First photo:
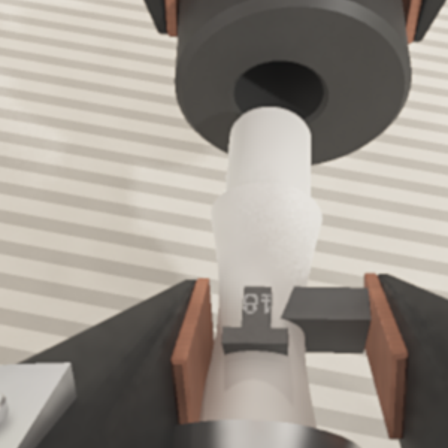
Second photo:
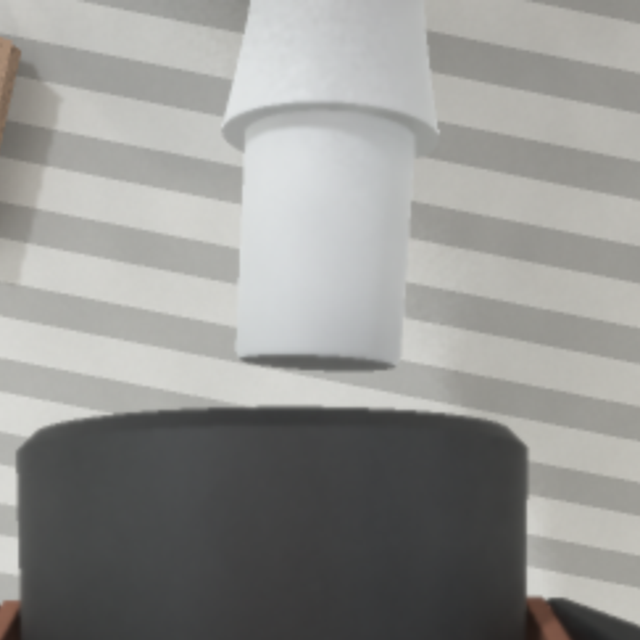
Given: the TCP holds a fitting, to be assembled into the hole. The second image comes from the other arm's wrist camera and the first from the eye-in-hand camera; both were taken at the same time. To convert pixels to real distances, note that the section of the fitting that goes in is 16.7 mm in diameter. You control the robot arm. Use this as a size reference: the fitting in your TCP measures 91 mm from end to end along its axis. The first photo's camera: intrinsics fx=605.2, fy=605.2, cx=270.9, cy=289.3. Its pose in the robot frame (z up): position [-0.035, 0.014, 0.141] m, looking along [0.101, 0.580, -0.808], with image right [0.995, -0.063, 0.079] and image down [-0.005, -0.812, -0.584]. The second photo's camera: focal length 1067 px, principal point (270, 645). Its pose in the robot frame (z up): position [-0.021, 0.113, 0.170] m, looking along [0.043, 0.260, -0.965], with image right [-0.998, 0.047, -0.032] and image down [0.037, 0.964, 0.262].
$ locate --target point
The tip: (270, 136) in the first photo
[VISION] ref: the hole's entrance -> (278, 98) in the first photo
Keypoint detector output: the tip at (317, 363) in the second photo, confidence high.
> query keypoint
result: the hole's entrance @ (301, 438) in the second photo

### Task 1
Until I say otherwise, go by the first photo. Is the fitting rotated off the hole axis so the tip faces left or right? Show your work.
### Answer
Tip at (270, 136)
50 mm back along its center line: (259, 355)
If it were straight, that would be at (274, 364)
The difference has a component of 15.1 px left
At about 5.84 px/mm, that's 15.1 / 5.84 = 2.6 mm
Its back end leans asin(2.6 / 50) = 3° that way, so its tip points right
=> right
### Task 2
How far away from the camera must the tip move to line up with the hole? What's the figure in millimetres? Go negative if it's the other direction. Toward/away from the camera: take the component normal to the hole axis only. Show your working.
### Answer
The first photo: tip at (270, 136), hole at (278, 98)
The second photo: tip at (317, 363), hole at (301, 438)
Let g be the gap along the axis, d the offset away from the first photo's camera, and s the offset to the right in the first photo
s ≈ -1.9 mm
In the first photo it looks 7.4 mm out along the axis: 0.73 g + 0.68 d + 0.01 s = 7.4
In the second photo it looks 7.4 mm out along the axis: 0.99 g - 0.11 d + 0.01 s = 7.4
Solving: g = 7.8 mm, d = 2.6 mm
=> -2.6
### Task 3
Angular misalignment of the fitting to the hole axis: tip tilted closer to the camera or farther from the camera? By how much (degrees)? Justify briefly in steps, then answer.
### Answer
Tip at (270, 136)
50 mm back along its center line: (259, 355)
If it were straight, that would be at (274, 364)
The difference has a component of 7.9 px closer to the camera
At about 1.89 px/mm, that's 7.9 / 1.89 = 4.2 mm
Its back end leans asin(4.2 / 50) = 5° that way, so its tip points farther from the camera
=> 5° farther
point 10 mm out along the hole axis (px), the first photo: (279, 136)
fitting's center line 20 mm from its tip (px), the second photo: (329, 154)
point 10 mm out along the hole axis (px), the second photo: (301, 335)
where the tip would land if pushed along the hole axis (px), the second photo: (318, 441)
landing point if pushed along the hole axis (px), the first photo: (270, 107)
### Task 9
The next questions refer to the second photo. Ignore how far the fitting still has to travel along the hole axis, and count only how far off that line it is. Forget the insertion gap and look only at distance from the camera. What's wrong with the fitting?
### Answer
Too far from the camera.
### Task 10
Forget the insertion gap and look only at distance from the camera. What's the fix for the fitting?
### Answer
Move it toward the camera.
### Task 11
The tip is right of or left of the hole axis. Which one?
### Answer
right
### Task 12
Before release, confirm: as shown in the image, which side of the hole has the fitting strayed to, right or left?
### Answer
Right
